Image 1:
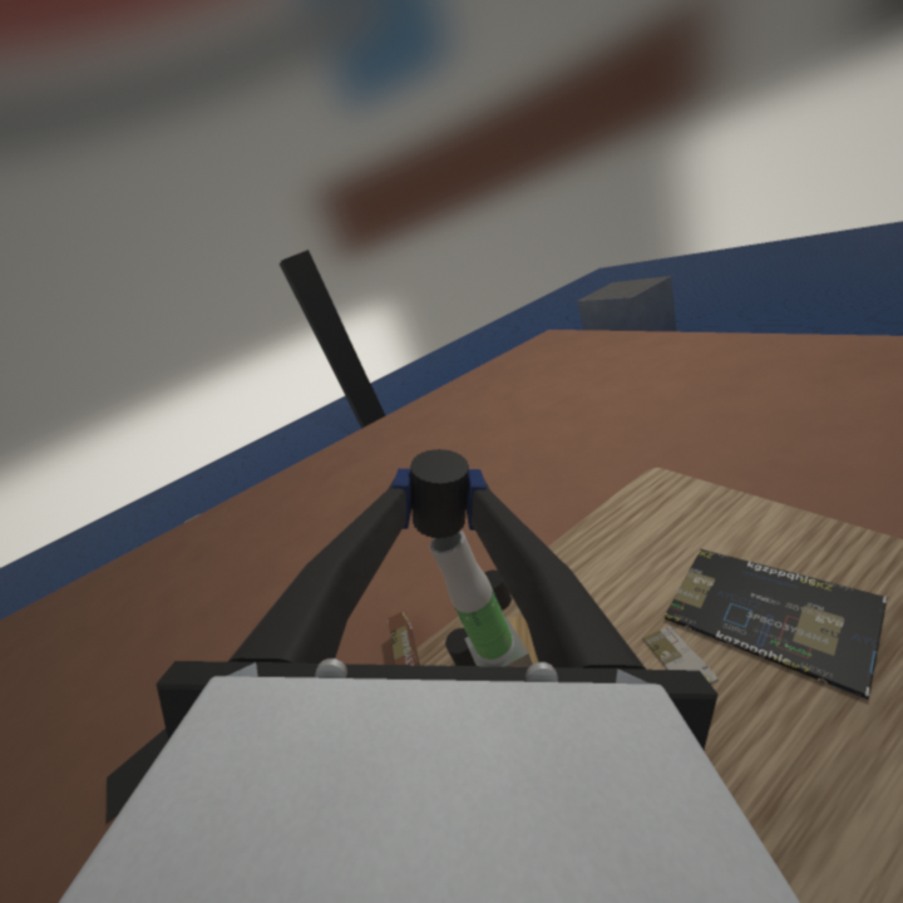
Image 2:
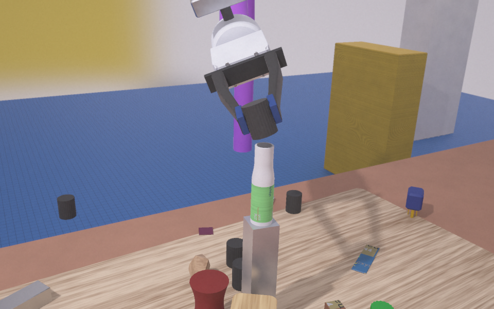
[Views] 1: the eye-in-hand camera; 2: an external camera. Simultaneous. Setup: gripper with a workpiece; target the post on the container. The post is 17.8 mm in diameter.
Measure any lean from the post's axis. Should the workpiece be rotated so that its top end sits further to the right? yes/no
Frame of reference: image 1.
no
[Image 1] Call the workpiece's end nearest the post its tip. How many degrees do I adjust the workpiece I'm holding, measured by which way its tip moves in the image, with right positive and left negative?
18°
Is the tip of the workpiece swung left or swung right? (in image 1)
It's swung left.
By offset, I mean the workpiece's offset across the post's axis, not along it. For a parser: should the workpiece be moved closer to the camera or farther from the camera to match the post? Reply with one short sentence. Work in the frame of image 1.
It should be moved closer to the camera.
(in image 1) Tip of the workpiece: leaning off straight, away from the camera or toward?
Away
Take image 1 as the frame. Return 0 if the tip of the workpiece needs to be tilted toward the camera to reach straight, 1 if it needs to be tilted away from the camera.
0
